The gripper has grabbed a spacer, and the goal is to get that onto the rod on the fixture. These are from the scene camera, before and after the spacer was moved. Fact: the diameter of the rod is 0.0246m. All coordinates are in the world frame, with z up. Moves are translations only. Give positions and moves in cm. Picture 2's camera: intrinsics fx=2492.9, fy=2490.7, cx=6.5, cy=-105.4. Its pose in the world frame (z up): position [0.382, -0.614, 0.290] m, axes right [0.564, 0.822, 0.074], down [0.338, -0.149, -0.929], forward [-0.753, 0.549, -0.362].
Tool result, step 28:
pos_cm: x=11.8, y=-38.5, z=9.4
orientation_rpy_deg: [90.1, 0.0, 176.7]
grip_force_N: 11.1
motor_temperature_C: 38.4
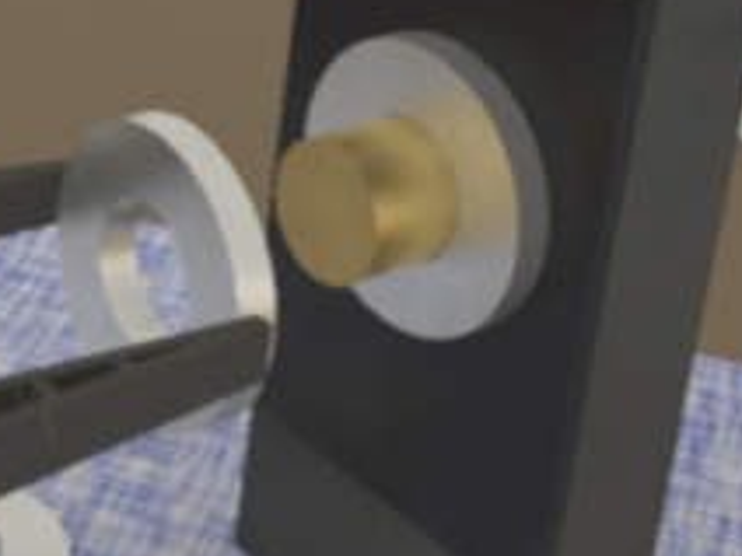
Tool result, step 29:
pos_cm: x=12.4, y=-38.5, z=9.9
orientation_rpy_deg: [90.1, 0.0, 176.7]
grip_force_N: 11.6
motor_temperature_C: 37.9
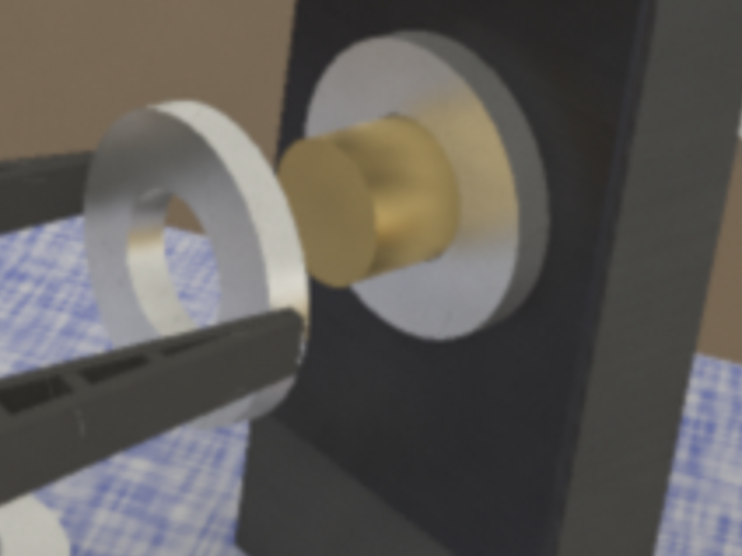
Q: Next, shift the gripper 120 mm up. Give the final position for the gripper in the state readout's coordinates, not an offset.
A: x=12.4, y=-38.5, z=21.9

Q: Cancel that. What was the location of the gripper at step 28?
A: x=11.8, y=-38.5, z=9.4

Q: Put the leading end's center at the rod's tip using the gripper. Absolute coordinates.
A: x=12.5, y=-36.2, z=10.2
